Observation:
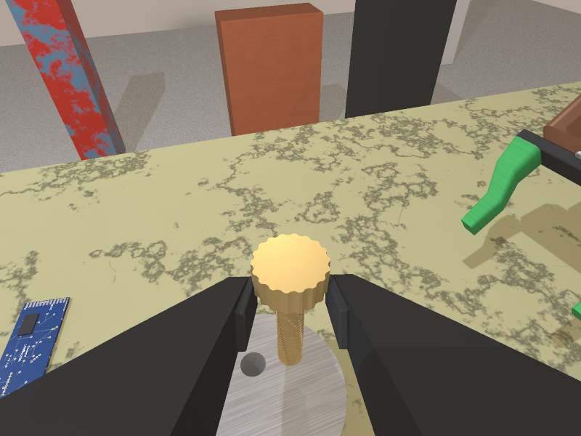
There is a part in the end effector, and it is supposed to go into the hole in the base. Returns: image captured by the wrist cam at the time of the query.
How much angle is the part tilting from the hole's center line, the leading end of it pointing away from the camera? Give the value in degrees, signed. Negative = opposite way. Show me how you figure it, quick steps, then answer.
Leading end at [290, 354]
50 mm back along its center line: [290, 271]
If it were straight, that would be at [287, 275]
The difference has a component of 3.0 px away from the camera
At about 2.57 px/mm, that's 3.0 / 2.57 = 1.2 mm
Its top leans asin(1.2 / 50) = 1° that way, so its leading end points towards the camera
Answer: -1
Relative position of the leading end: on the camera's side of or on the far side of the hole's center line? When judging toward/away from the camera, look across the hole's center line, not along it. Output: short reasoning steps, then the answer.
Leading end at [290, 354], hole at [253, 364]
Gap along the axis ≈ 10.0 mm
Pushed straight in, it lands at [290, 366]
Its miss has a component of 7.7 px towards the camera
Scale that way ≈ 2.31 px/mm
Offset = 7.7 / 2.31 = 3.3 mm
Answer: Camera's side
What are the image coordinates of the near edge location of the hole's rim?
[253, 376]
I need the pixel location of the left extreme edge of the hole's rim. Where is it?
[240, 366]
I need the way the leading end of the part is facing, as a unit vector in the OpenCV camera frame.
[0.00, 0.75, 0.66]
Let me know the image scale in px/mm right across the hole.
2.4
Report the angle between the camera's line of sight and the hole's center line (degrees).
27 deg
